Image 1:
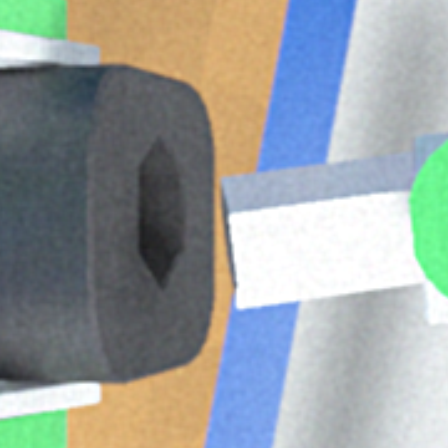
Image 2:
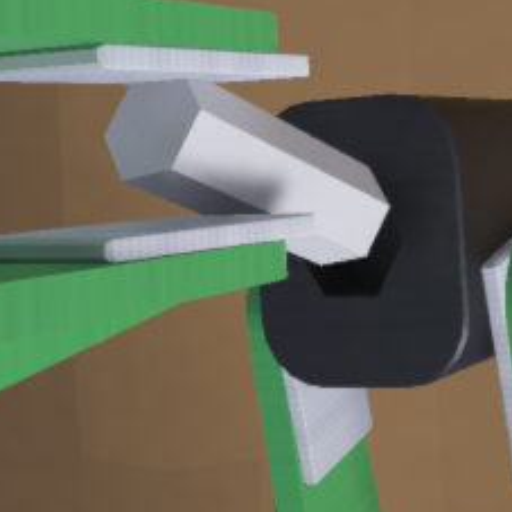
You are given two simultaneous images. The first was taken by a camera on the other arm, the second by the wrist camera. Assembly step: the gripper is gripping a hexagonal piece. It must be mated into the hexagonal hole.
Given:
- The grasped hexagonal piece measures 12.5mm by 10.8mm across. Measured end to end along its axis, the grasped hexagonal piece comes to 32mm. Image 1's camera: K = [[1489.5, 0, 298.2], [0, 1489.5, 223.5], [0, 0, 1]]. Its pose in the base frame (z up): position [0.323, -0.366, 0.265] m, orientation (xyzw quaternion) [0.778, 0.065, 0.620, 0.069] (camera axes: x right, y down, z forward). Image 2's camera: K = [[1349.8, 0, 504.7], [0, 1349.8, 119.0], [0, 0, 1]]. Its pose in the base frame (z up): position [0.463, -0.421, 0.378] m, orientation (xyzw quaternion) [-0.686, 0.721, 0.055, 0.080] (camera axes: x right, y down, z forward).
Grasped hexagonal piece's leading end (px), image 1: (229, 242)
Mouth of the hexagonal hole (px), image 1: (162, 210)
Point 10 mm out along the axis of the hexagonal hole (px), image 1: (266, 210)
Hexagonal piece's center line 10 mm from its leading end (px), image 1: (333, 228)
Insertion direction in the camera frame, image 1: [-0.97, 0.00, 0.24]
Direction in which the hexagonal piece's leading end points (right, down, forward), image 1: [-0.98, 0.14, -0.12]
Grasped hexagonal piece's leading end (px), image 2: (344, 215)
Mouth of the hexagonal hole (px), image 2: (346, 243)
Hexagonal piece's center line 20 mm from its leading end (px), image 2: (231, 161)
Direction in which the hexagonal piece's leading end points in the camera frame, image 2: [0.49, 0.34, 0.80]
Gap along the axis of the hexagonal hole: 5.4 mm
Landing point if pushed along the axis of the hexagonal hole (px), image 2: (366, 212)
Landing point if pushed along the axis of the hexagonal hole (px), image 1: (174, 242)
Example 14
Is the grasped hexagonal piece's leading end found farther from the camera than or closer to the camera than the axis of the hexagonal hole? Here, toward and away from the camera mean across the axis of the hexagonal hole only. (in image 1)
Farther
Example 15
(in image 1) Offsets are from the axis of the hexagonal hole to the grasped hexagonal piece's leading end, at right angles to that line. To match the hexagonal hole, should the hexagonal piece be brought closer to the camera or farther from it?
Closer
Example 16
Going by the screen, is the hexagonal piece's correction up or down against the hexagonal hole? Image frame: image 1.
The correction is up on the screen.
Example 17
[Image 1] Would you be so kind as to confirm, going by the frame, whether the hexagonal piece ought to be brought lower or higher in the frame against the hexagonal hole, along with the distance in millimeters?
Higher, 3.0 mm
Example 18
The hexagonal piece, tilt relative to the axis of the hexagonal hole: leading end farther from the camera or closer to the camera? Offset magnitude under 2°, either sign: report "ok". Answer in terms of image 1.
Closer
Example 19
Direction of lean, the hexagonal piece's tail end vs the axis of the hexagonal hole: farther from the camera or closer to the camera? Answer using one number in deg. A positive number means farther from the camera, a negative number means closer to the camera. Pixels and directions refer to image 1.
+20.4
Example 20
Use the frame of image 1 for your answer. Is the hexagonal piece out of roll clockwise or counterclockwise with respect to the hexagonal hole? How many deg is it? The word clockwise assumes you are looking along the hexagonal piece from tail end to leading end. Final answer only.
6.7° counterclockwise
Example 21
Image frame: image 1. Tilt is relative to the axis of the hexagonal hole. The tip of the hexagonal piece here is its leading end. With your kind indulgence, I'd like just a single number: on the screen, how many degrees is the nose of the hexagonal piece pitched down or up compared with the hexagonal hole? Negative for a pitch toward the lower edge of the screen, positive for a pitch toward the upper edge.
-7.9°
